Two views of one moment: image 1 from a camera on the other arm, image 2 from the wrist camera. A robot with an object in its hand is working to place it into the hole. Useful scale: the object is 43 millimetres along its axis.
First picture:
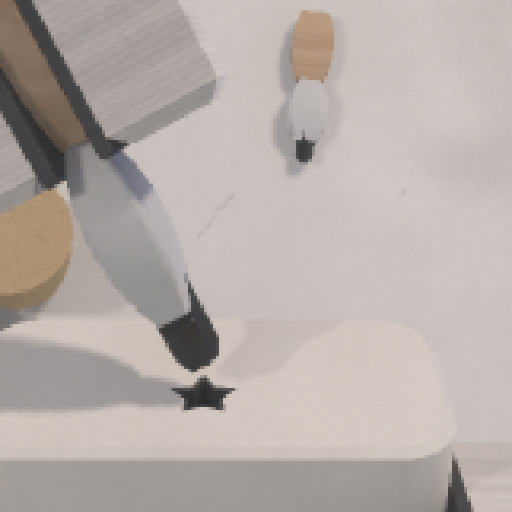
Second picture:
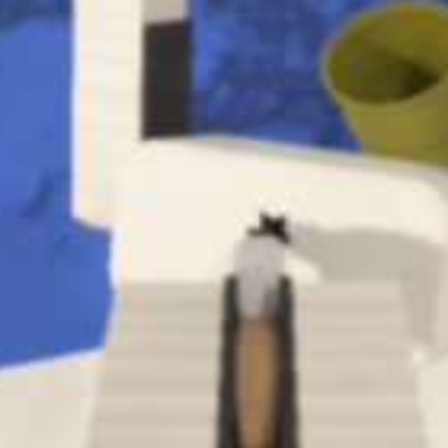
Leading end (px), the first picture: (203, 365)
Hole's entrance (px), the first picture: (203, 395)
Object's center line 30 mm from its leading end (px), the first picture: (42, 68)
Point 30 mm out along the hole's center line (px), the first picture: (202, 87)
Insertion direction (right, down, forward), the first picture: [0.00, 0.85, 0.52]
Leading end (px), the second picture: (258, 235)
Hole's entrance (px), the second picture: (271, 232)
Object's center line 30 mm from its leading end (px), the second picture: (257, 389)
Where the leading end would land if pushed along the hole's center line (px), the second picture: (271, 232)
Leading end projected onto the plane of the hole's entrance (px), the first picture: (203, 395)

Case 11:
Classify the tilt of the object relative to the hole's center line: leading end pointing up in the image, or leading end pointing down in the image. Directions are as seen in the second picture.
Up

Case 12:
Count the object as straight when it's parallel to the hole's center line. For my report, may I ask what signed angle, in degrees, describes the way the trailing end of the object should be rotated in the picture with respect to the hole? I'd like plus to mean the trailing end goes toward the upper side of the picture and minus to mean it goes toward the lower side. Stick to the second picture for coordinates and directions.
+28°

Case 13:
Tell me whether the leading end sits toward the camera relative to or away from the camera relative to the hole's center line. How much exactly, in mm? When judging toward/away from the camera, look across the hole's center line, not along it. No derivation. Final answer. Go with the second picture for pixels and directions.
0 mm

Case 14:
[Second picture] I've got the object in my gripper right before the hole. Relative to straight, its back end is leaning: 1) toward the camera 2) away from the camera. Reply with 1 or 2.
1

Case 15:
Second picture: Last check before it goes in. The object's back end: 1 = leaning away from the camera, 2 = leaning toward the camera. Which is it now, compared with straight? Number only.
2

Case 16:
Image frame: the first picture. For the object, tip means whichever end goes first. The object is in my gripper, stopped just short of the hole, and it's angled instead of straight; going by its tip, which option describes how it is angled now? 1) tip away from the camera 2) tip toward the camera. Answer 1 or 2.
2

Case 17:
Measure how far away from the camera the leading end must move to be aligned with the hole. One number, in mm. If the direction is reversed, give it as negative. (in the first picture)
0

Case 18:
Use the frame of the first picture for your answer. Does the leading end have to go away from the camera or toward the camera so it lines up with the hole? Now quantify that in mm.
0 mm
